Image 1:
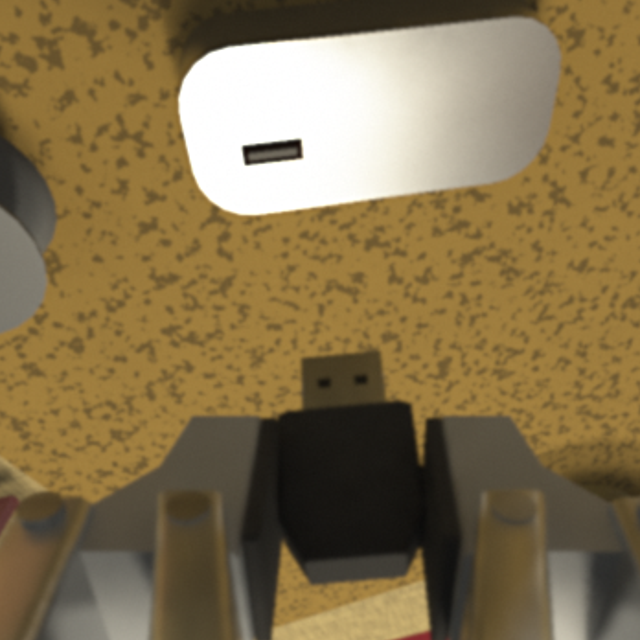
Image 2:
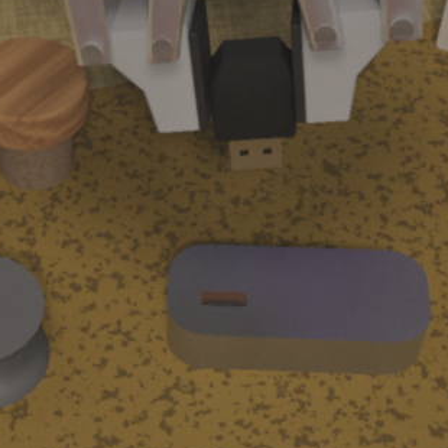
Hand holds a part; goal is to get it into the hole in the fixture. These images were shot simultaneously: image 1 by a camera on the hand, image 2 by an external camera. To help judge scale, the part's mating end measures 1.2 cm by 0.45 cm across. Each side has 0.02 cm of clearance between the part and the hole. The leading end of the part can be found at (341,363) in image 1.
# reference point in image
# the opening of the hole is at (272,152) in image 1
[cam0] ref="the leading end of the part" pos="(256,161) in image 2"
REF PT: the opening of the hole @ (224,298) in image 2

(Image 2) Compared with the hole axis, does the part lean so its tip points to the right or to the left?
right
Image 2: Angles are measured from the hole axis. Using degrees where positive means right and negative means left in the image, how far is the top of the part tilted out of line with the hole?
-5.8°
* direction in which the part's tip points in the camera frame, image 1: [-0.06, -0.81, 0.59]
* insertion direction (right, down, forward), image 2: [0.02, 0.54, 0.84]
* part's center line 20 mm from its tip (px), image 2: (253,99)
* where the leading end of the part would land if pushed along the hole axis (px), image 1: (298,165)
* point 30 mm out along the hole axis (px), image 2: (230,226)
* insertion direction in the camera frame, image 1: [-0.16, -0.78, 0.60]
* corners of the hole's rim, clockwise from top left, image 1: (239,144), (302,136), (305,160), (243,167)
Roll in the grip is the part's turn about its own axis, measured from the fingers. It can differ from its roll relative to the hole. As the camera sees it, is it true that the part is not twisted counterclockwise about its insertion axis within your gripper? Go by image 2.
No
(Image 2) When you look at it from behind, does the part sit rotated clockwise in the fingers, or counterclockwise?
counterclockwise
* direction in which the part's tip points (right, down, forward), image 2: [0.12, 0.52, 0.84]
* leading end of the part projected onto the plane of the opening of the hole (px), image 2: (241,308)
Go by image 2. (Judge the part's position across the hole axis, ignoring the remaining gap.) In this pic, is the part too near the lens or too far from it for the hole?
Too near
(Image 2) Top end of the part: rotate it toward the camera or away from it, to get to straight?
Away
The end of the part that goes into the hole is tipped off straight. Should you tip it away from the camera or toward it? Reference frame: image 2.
toward
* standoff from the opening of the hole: 56.5 mm
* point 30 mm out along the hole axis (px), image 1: (289,243)
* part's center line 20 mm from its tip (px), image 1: (349,472)
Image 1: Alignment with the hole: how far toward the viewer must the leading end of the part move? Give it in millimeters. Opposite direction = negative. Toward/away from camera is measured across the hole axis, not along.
3.6
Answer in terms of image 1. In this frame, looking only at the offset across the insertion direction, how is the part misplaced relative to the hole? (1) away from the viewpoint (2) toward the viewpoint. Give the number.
1
